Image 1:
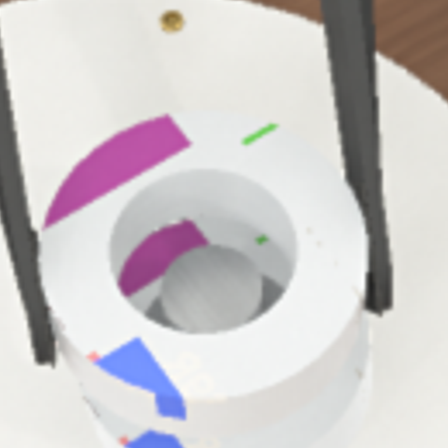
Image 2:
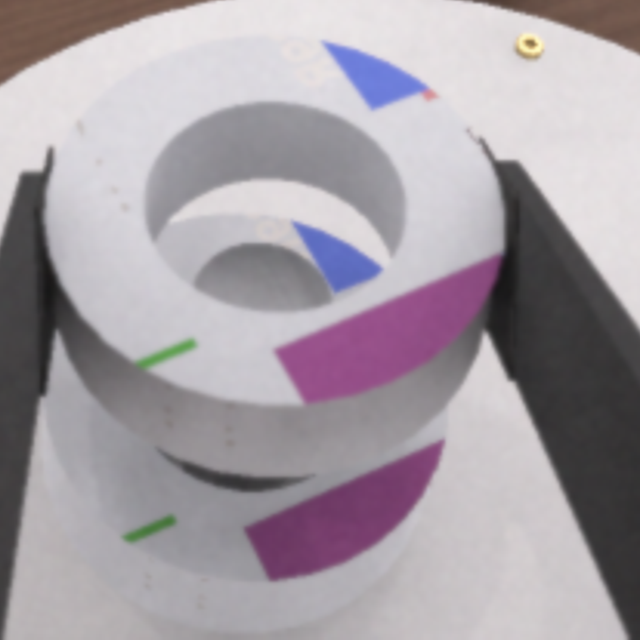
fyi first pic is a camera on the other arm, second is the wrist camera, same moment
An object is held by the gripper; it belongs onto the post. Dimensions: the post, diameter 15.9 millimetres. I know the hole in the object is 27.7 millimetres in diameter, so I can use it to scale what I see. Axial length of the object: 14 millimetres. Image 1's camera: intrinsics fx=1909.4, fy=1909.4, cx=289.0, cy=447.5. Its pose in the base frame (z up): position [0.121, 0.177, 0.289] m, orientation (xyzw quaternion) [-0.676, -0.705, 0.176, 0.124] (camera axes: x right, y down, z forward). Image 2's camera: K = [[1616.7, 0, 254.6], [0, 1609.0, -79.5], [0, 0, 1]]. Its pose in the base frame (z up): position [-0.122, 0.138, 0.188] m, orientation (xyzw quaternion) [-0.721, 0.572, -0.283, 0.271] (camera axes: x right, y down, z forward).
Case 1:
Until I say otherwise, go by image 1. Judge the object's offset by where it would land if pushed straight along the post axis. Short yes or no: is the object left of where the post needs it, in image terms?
Yes
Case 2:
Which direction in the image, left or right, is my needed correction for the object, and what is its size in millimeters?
Right, 0.9 mm
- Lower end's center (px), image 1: [206, 294]
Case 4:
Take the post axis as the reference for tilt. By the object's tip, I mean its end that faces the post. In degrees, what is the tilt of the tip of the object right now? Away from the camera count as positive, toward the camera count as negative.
+2°
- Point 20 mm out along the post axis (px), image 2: [281, 195]
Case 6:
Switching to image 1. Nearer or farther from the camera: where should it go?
farther
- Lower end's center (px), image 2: [270, 278]
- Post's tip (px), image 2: [262, 302]
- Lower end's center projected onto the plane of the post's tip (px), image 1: [207, 300]
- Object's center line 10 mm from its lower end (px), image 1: [204, 262]
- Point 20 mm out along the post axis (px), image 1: [197, 221]
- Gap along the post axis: 1.9 mm
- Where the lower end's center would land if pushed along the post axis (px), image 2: [268, 287]
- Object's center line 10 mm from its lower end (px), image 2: [273, 223]
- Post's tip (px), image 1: [211, 289]
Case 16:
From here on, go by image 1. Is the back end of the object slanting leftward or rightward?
It slants rightward.
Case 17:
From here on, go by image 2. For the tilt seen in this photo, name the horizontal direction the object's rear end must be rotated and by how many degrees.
Right, 4°
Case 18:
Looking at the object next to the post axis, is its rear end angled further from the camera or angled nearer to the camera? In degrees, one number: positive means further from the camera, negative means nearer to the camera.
1
